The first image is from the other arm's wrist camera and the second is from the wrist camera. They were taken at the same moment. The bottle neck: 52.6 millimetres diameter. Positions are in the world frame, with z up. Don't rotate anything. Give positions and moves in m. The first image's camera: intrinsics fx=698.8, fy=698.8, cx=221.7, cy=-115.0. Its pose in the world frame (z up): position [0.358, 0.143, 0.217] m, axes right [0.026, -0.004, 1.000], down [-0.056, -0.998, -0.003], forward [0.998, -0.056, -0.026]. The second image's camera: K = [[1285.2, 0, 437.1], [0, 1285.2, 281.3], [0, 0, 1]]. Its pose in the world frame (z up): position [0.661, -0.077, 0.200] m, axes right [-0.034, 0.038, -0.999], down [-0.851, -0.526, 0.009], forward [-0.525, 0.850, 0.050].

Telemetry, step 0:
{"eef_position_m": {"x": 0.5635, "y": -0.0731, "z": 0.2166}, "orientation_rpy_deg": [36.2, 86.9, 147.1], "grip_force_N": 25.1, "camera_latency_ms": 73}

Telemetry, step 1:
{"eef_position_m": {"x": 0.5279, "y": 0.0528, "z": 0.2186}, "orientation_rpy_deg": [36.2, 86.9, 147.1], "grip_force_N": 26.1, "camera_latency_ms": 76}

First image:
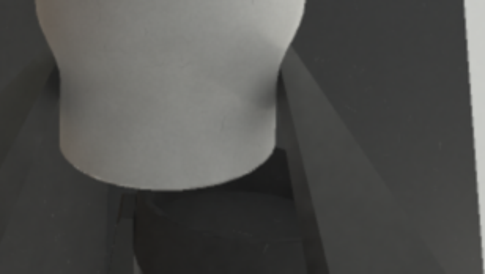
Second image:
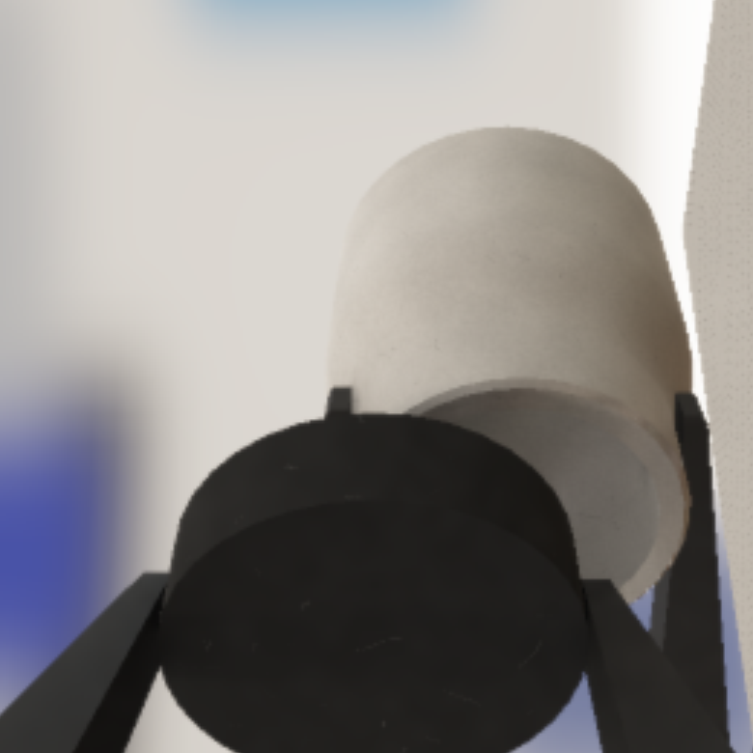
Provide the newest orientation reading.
[36.2, 86.9, 147.1]

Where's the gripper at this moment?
{"x": 0.5279, "y": 0.0528, "z": 0.2186}

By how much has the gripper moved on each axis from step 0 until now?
{"x": -0.0356, "y": 0.1259, "z": 0.0020}
